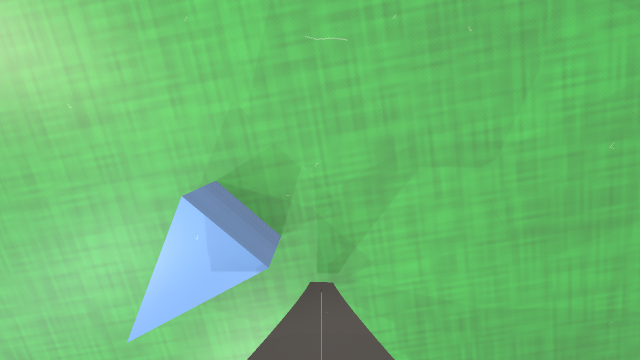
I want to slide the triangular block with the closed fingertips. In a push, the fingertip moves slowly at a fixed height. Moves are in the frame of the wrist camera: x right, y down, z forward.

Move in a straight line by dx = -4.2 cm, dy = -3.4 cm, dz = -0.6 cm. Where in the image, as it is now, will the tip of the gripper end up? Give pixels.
(238, 229)

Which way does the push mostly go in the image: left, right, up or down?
left

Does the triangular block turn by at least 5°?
Yes

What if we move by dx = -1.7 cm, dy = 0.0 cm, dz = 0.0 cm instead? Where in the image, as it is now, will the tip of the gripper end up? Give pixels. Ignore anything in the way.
(288, 291)
